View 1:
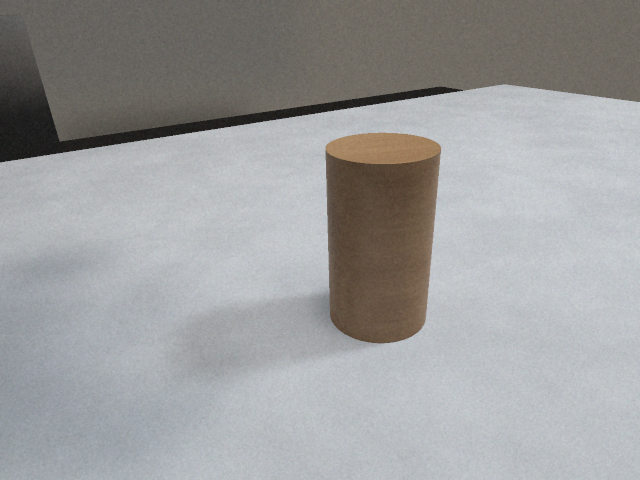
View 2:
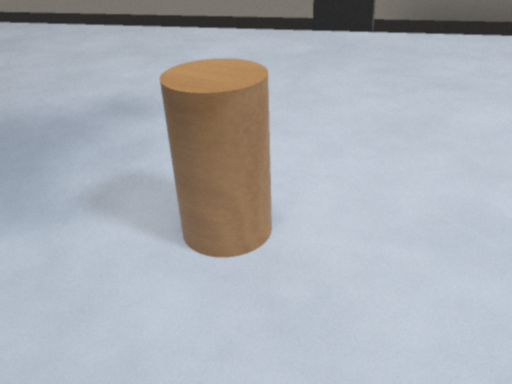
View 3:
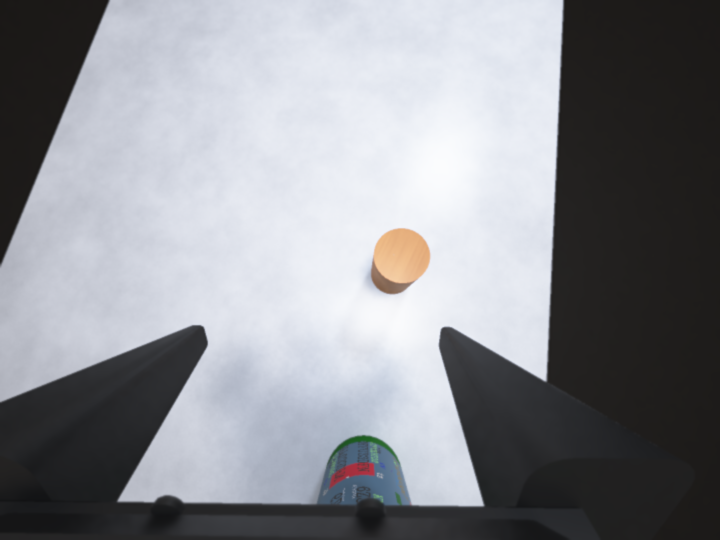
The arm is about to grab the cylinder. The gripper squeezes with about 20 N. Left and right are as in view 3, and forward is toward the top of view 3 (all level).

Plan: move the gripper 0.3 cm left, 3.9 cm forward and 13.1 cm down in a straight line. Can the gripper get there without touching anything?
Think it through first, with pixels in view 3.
Path of the gripper's tip: (322, 336) to (340, 285)
Height above the table: 16.1 cm to 3.0 cm
After 10.8 cm, a finger hits the cylinder at (402, 285).
Answer: No.
